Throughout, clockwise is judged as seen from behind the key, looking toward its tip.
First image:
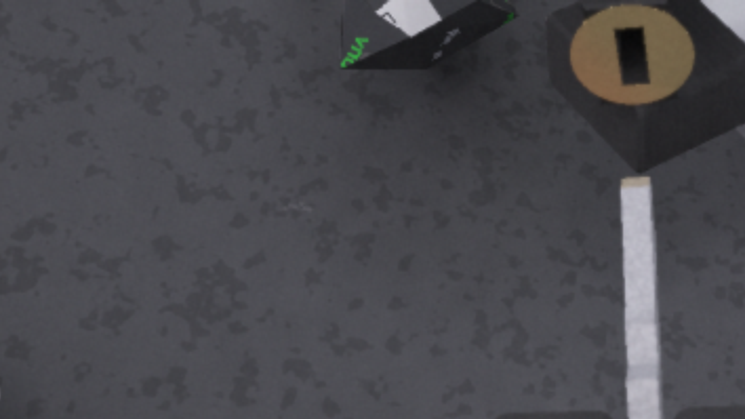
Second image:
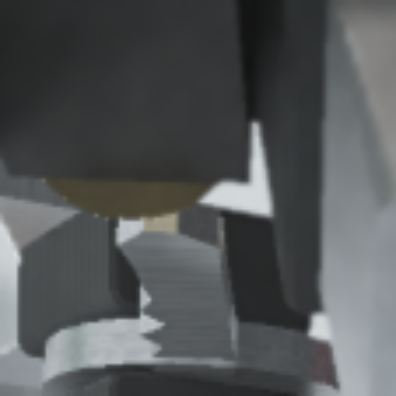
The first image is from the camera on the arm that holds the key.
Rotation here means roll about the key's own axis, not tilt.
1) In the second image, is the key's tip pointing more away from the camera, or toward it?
Toward
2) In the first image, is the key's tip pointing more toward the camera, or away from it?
Away
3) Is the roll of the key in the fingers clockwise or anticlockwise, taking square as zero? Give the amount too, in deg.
5 deg anticlockwise
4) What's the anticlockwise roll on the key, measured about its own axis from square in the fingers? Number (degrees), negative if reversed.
5
